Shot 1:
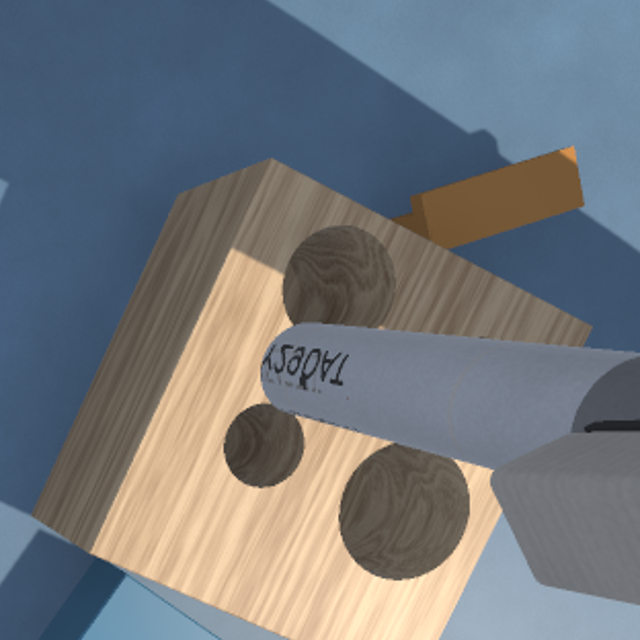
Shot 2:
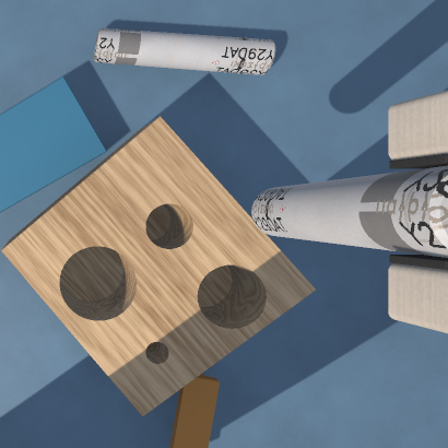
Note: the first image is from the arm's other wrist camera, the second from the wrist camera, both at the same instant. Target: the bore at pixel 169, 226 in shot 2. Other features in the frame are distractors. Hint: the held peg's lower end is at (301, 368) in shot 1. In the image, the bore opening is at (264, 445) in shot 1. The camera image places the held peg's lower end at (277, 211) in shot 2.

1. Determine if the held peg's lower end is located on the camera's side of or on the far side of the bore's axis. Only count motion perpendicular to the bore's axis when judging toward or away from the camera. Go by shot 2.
far side
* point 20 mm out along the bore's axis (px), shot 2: (179, 229)
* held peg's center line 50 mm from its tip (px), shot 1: (476, 400)
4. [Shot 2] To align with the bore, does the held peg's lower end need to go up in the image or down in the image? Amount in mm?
down, 16 mm
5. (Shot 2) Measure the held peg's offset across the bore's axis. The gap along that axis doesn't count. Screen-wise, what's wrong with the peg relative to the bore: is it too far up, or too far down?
It's too far up on the screen.
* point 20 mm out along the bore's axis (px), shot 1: (306, 453)
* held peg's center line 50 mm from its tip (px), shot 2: (343, 211)
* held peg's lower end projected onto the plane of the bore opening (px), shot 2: (230, 207)
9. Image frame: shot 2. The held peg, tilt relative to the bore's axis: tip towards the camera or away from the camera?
away
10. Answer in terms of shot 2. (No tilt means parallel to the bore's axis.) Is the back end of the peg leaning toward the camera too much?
Yes
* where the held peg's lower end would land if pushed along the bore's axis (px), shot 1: (193, 364)
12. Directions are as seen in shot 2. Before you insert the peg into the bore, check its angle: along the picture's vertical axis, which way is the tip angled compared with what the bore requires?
Down
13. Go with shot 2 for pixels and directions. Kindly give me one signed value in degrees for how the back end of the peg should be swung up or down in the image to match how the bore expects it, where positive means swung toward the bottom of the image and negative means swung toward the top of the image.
+2°
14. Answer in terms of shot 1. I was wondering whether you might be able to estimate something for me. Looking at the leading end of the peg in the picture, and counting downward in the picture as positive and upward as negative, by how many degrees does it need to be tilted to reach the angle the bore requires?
+5°
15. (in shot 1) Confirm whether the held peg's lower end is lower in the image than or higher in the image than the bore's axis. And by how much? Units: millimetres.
higher, 21 mm
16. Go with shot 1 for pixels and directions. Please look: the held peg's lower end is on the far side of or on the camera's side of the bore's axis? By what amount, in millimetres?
camera's side, 25 mm
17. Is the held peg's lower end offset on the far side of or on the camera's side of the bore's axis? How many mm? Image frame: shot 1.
camera's side, 25 mm
